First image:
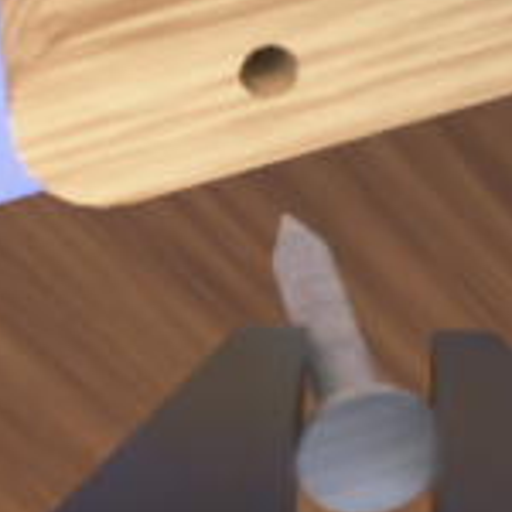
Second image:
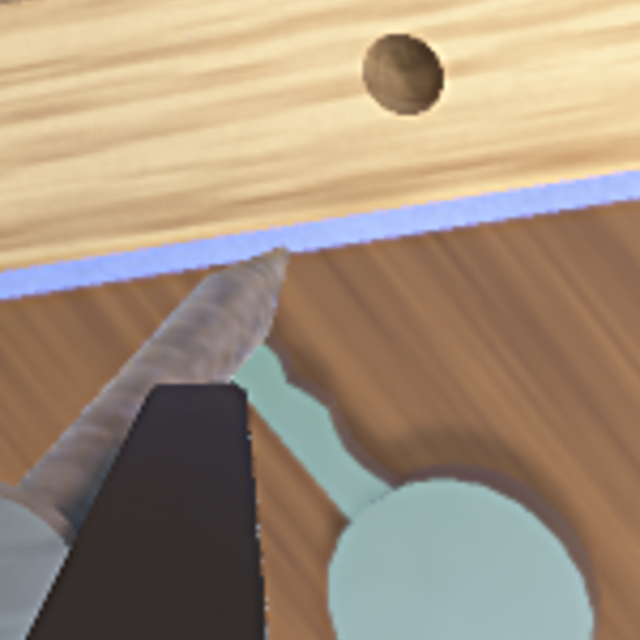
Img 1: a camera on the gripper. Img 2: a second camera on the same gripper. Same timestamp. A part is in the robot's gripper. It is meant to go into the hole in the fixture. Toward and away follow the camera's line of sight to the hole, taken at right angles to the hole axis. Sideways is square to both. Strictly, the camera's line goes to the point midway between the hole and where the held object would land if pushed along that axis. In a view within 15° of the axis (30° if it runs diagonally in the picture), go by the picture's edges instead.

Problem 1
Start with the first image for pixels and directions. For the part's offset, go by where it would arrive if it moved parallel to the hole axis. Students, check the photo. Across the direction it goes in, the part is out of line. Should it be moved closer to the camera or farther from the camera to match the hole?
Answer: Farther
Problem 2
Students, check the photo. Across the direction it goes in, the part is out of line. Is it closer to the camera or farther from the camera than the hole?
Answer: Closer
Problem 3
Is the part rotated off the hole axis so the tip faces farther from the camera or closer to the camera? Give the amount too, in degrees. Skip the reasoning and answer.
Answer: farther, 1.7°
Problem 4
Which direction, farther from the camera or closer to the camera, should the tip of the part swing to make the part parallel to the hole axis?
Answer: closer
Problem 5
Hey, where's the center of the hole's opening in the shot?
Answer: [269, 72]
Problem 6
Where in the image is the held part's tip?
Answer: [286, 217]
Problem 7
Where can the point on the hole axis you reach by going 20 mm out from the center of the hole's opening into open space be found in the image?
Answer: [309, 181]
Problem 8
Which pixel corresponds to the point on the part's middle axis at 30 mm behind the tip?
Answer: [360, 427]
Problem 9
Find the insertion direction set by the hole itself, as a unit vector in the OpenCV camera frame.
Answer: [-0.22, -0.47, 0.86]
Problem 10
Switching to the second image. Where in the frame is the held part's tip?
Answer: [283, 251]
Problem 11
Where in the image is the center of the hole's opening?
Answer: [402, 74]
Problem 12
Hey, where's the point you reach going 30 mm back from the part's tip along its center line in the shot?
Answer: [21, 553]
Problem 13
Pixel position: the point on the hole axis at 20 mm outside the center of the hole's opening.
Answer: [275, 206]
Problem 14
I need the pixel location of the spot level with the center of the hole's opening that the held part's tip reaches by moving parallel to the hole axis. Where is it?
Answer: [445, 77]
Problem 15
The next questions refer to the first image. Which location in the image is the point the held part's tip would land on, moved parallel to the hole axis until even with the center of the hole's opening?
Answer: [238, 74]
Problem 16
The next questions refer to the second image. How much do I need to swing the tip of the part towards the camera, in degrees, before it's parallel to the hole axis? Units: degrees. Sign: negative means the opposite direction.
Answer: -1.3
